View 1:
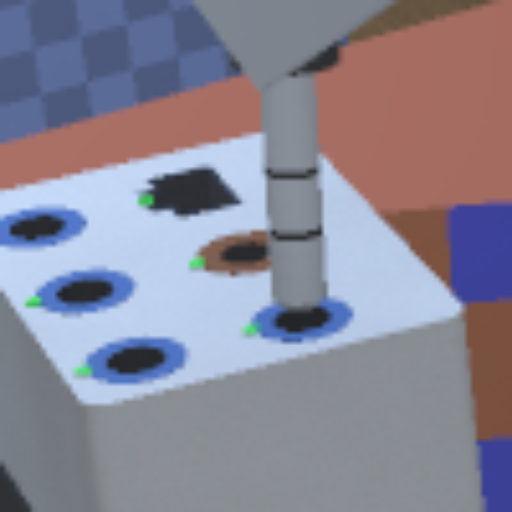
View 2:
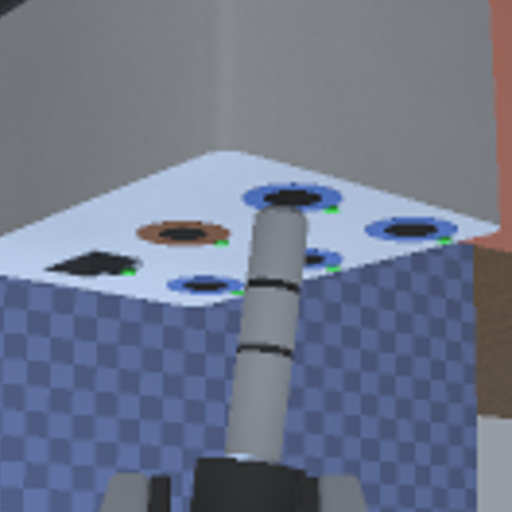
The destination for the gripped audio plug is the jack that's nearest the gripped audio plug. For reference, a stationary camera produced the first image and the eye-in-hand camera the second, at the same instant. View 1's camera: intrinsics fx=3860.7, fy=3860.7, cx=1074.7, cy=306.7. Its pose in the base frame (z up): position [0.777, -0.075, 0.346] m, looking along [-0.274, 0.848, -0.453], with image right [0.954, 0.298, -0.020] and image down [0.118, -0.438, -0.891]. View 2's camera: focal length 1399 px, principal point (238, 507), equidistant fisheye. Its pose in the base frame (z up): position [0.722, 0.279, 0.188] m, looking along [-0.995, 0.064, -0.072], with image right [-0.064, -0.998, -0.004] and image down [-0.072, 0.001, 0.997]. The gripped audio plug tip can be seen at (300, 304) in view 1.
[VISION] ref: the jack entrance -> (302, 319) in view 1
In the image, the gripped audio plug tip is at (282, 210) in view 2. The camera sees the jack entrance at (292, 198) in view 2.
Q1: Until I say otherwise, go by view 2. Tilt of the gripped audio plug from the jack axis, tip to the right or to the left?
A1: right

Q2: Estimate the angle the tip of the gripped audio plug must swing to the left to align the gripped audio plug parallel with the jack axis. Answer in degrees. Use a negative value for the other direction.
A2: +6.8

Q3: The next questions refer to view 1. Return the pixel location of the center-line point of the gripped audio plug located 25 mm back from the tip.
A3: (288, 101)

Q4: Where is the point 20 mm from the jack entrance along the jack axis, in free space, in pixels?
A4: (283, 165)

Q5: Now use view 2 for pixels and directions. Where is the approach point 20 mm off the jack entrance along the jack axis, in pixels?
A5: (293, 367)

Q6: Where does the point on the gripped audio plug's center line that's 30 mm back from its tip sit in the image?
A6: (251, 465)

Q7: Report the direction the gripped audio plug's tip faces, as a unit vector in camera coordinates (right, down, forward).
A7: [0.12, -0.99, 0.06]

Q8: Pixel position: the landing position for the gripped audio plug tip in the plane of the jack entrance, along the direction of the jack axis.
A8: (282, 200)

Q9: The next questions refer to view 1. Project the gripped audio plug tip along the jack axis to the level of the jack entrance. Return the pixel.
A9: (301, 313)
